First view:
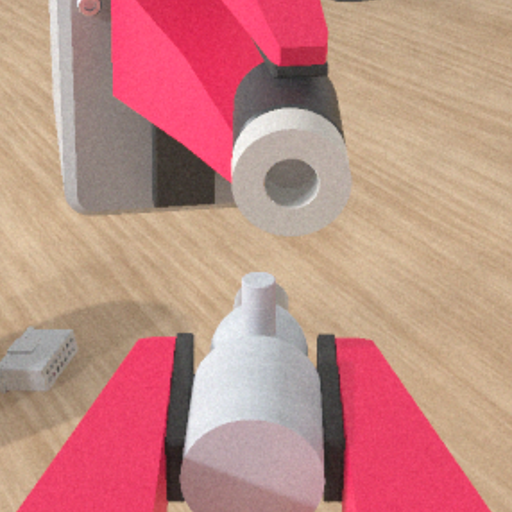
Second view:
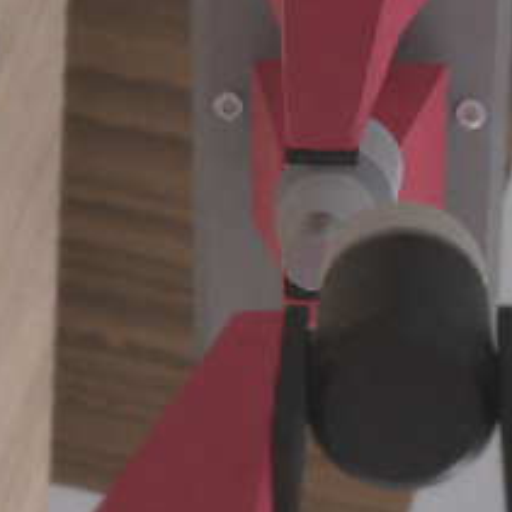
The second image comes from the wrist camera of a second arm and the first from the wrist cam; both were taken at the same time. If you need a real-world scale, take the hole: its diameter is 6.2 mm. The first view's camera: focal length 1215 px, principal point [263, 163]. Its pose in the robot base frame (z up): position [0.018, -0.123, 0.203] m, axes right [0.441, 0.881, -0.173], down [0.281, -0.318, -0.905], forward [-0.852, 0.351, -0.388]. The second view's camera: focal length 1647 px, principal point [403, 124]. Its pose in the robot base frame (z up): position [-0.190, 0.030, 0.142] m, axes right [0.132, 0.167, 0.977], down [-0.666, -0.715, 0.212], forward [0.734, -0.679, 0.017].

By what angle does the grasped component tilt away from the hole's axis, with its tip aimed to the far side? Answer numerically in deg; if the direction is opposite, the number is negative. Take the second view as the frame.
-2

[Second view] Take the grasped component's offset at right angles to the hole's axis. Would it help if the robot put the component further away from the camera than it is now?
No

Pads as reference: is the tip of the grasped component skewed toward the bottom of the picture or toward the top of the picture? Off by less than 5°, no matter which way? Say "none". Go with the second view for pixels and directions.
none

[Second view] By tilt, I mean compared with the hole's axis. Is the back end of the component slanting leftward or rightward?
It slants rightward.

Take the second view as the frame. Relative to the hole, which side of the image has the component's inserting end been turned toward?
Left

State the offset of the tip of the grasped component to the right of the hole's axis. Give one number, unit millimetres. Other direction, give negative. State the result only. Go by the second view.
-8

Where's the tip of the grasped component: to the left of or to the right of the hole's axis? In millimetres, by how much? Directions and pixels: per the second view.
Left, 8 mm
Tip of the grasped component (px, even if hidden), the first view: [262, 300]
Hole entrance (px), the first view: [291, 183]
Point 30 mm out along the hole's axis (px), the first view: [302, 330]
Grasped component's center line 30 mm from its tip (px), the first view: [252, 468]
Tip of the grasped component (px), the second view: [312, 262]
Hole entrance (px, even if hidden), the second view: [403, 279]
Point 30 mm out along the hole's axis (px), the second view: [403, 165]
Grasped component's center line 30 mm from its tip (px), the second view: [345, 170]
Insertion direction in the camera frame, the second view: [0.00, 0.29, -0.96]
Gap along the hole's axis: 12 mm
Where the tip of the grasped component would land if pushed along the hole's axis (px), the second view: [305, 315]
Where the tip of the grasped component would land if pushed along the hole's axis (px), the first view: [260, 245]

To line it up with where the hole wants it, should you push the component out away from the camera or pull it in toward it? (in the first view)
Pull in
